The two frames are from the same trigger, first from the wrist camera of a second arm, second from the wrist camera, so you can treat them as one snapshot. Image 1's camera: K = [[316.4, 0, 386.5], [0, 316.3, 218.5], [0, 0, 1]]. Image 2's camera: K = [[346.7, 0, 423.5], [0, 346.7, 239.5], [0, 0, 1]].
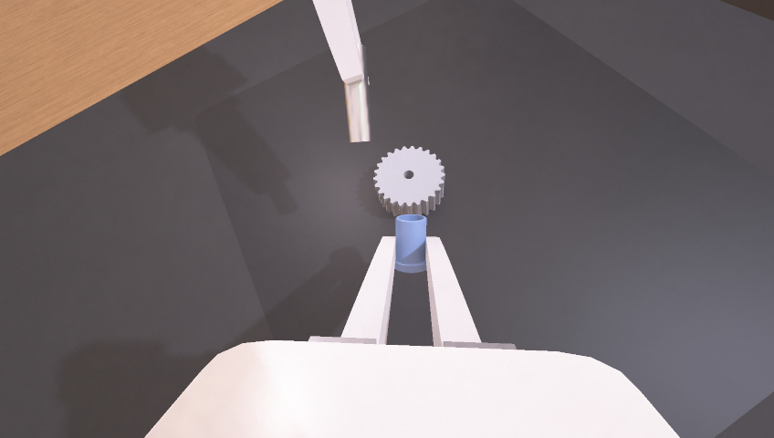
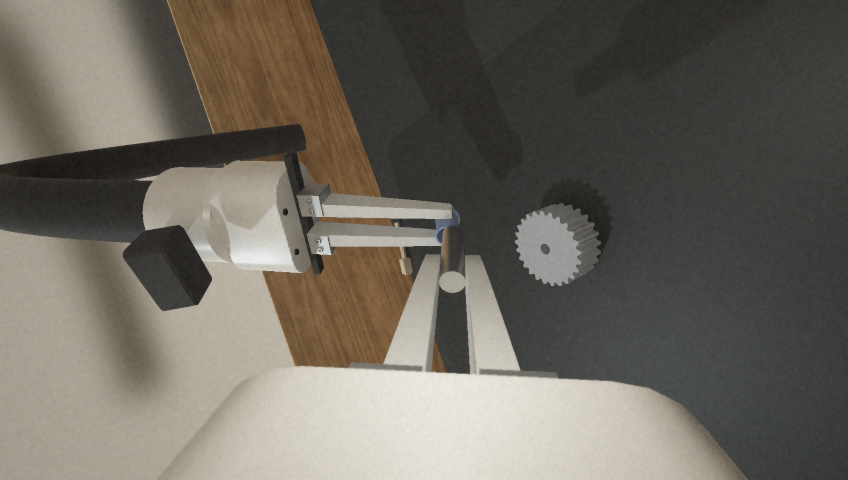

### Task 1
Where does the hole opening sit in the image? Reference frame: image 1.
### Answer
(411, 217)

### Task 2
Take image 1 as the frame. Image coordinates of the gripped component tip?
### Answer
(360, 141)

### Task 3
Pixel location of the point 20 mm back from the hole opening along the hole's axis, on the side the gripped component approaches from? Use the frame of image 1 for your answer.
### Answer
(411, 178)

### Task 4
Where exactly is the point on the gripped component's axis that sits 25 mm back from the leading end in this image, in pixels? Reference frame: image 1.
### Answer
(356, 89)

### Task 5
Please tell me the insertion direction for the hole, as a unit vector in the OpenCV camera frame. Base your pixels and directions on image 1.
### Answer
[0.01, 0.97, 0.24]

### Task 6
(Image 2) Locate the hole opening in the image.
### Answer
(446, 236)

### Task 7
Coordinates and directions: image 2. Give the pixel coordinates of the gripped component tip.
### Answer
(453, 234)

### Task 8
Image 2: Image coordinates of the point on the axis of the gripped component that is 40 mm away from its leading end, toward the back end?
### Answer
(452, 277)

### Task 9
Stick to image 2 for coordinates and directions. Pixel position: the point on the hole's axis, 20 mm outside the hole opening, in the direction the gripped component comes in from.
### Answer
(445, 253)

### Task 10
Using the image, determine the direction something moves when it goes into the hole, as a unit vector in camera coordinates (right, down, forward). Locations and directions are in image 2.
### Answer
[0.08, -0.55, 0.83]

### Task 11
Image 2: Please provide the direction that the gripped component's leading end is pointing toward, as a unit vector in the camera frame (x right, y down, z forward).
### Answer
[0.08, -0.50, 0.86]

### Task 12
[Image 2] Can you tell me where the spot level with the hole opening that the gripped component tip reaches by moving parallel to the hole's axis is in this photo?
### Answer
(453, 203)

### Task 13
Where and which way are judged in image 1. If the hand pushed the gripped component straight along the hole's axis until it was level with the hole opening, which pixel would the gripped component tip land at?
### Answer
(362, 215)

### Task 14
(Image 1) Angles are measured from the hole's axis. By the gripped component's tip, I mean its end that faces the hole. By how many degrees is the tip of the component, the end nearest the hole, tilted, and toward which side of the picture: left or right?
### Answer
3° to the right

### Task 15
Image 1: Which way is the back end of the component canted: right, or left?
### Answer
It's canted left.

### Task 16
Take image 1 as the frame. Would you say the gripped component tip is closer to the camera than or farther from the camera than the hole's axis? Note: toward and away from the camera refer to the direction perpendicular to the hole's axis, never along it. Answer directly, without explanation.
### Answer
Farther

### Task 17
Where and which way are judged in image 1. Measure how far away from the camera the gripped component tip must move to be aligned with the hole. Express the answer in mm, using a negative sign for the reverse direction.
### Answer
-6.6
